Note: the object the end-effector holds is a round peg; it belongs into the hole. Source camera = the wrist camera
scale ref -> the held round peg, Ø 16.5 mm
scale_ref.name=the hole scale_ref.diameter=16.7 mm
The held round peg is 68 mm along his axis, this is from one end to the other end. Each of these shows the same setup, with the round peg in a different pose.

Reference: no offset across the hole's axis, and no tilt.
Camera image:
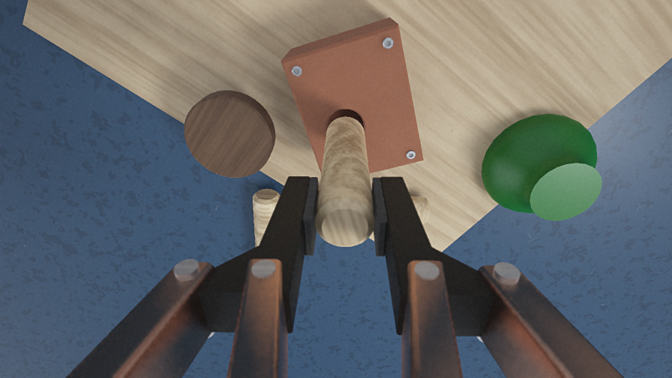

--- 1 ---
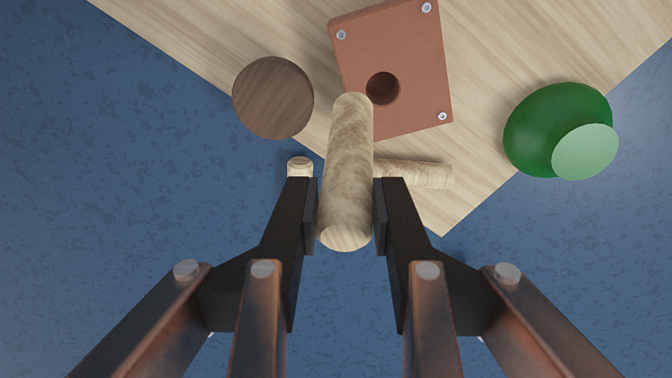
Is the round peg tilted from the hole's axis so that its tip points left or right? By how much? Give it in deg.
3° right
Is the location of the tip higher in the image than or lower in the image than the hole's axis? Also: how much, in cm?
0.1 cm higher
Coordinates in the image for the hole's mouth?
[382, 89]
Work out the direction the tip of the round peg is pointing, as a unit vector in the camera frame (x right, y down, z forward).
[0.08, -0.70, 0.71]

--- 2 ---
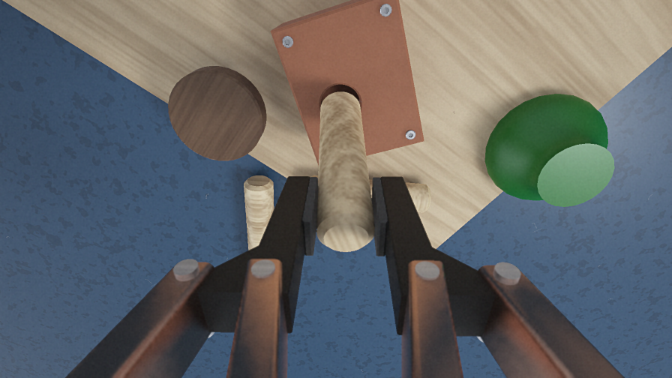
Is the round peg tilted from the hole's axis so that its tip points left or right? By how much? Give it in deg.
3° left
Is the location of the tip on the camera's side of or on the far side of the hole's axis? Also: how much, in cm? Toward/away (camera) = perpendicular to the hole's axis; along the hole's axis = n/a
0.0 cm
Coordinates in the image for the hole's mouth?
[340, 104]
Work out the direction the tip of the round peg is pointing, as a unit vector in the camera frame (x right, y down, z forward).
[-0.01, -0.70, 0.72]

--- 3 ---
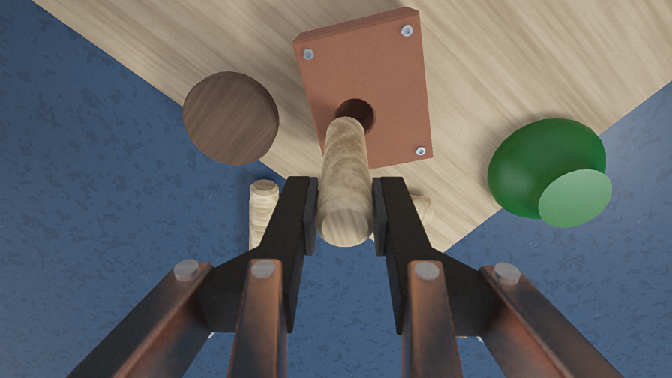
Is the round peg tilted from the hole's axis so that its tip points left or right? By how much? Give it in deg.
0°
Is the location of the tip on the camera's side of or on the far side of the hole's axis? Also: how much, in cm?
0.6 cm to the far side
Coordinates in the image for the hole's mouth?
[354, 118]
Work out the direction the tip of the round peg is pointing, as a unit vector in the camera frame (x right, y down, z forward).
[0.03, -0.51, 0.86]

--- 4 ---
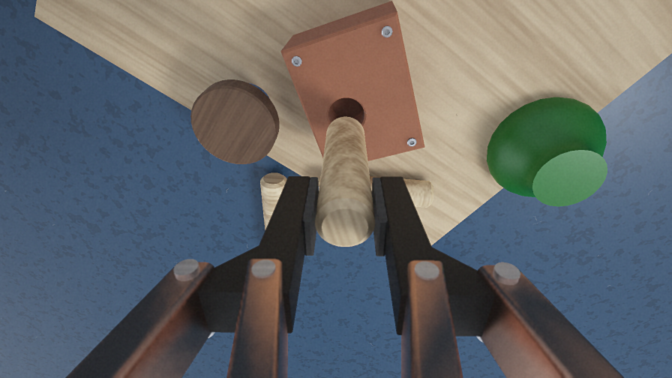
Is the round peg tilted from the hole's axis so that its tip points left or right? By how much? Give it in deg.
2° left
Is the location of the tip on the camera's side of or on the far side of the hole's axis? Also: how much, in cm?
0.3 cm to the far side
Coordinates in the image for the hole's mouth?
[346, 115]
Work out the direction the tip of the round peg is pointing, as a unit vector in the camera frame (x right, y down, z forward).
[0.03, -0.51, 0.86]

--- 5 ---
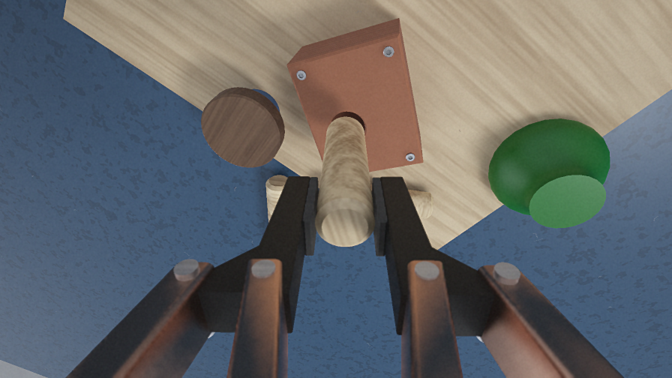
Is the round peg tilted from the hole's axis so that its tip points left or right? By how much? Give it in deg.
5° left
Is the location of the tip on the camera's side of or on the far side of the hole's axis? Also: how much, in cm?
0.4 cm to the camera's side
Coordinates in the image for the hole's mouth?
[347, 128]
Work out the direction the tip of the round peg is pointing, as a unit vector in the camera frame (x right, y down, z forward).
[0.03, -0.51, 0.86]

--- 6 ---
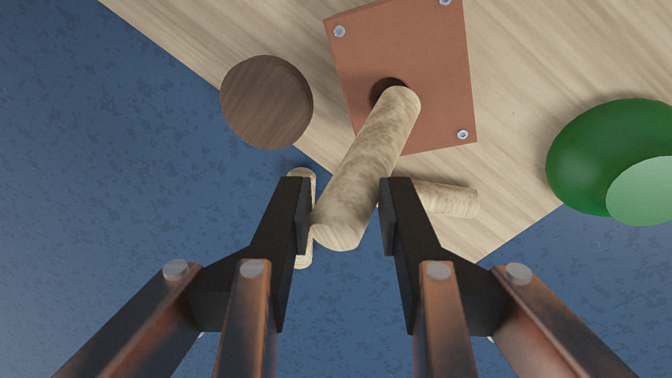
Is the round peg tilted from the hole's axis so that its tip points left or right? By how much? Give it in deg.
14° right
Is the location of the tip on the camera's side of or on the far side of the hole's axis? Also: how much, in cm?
0.0 cm
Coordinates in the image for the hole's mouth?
[389, 98]
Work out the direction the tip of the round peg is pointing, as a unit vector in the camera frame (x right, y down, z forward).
[0.41, -0.71, 0.58]

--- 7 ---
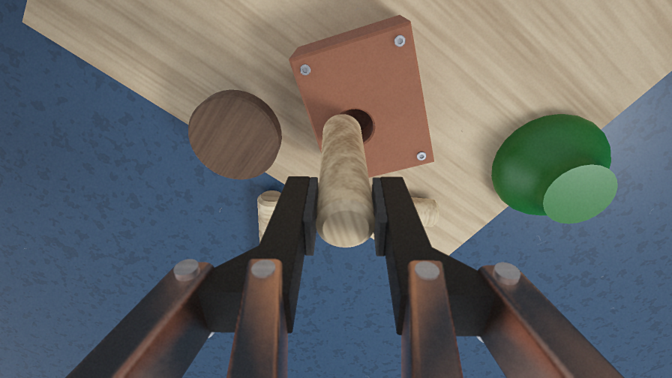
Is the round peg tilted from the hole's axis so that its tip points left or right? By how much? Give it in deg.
1° left
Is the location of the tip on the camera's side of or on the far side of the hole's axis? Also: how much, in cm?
0.0 cm
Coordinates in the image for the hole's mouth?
[354, 127]
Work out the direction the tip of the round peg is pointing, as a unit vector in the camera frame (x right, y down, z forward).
[0.00, -0.53, 0.85]
